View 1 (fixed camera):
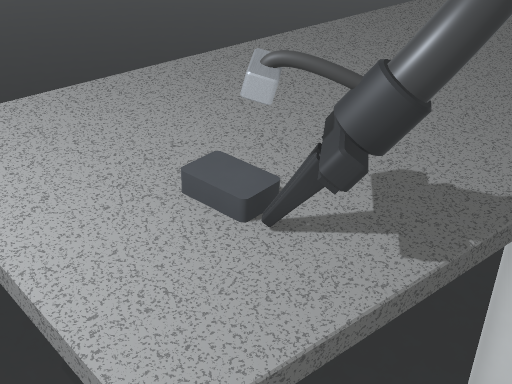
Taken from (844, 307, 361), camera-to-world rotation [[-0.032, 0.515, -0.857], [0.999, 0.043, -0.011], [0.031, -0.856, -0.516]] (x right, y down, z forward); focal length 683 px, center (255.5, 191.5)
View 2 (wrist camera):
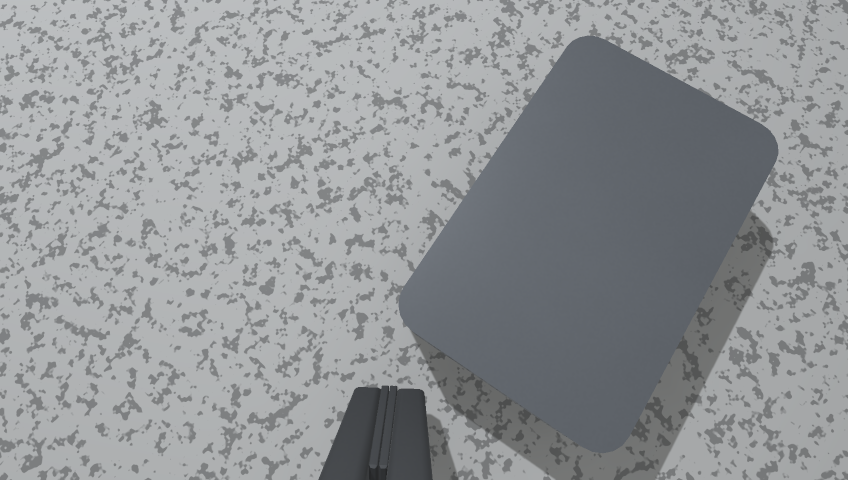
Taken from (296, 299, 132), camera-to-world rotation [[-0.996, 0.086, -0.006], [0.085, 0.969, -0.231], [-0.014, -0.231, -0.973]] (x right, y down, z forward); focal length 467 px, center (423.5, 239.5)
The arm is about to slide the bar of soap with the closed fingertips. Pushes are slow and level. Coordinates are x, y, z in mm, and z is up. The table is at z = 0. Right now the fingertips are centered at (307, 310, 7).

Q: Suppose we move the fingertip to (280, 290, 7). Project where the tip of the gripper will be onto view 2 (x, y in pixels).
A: (487, 313)

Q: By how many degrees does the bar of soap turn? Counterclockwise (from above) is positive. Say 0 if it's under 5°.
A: 0

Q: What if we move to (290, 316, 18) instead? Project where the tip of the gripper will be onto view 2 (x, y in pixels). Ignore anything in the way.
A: (461, 428)
